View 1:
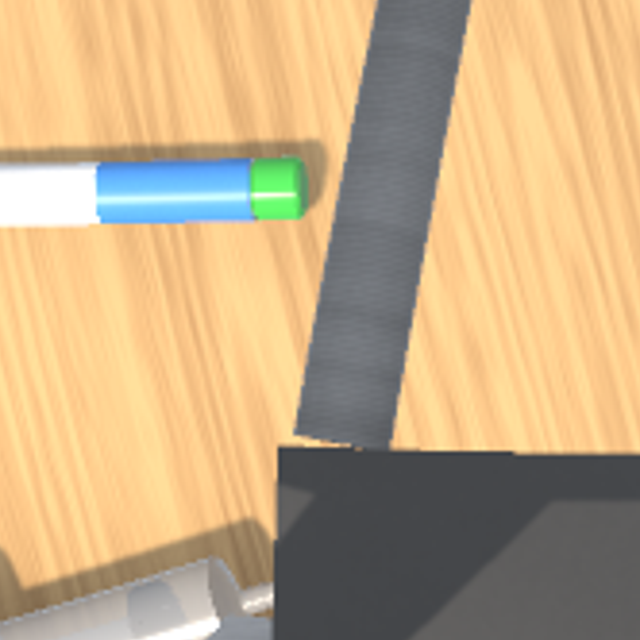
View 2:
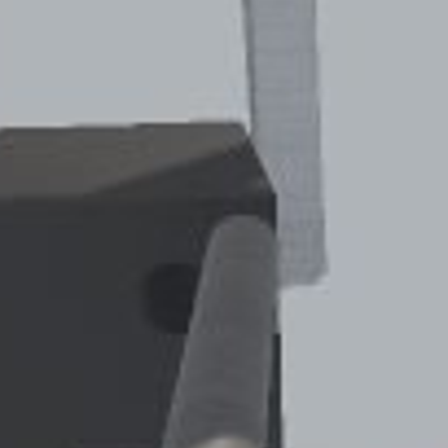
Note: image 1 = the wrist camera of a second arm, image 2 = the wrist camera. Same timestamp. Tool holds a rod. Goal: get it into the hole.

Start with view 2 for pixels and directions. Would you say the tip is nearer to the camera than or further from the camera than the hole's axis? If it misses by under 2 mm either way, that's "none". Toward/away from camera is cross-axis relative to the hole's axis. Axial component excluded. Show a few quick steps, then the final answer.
View 2: tip at (244, 249), hole at (175, 298)
View 1: tip at (341, 444), hole at (445, 460)
Let g be the gap along the axis, d the offset away from view 2's camera, and s the offset to the right in view 2
s ≈ 8.0 mm
In view 2 it looks -3.4 mm out along the axis: 0.33 g + 0.94 d - 0.06 s = -3.4
In view 1 it looks 0.9 mm out along the axis: 1.0 g - 0.06 d + 0.01 s = 0.9
Solving: g = 0.6 mm, d = -3.3 mm
So: Nearer
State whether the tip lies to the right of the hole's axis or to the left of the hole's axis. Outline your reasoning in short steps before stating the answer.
Tip at (244, 249), hole at (175, 298)
Gap along the axis ≈ 0.6 mm
Pushed straight in, it lands at (243, 247)
Its miss has a component of 79.5 px to the right
Scale that way ≈ 9.91 px/mm
Offset = 79.5 / 9.91 = 8.0 mm
So: Right
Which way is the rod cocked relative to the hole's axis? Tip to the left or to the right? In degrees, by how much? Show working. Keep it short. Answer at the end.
Tip at (244, 249)
50 mm back along its center line: (217, 426)
If it were straight, that would be at (318, 443)
The difference has a component of 91.4 px to the left
At about 13.5 px/mm, that's 91.4 / 13.5 = 6.8 mm
Its back end leans asin(6.8 / 50) = 8° that way, so its tip points to the right
So: 8° right
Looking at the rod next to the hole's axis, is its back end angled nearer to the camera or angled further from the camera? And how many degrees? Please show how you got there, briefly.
Tip at (244, 249)
50 mm back along its center line: (217, 426)
If it were straight, that would be at (318, 443)
The difference has a component of 41.3 px nearer to the camera
At about 12.17 px/mm, that's 41.3 / 12.17 = 3.4 mm
Its back end leans asin(3.4 / 50) = 4° that way, so its tip points further from the camera
So: 4° nearer
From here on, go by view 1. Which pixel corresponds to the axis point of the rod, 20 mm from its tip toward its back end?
(389, 179)
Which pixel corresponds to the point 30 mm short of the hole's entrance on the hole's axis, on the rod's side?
(456, 80)
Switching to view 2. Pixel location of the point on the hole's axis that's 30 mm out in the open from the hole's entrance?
(201, 409)
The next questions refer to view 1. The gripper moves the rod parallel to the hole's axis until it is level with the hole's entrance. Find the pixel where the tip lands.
(341, 452)
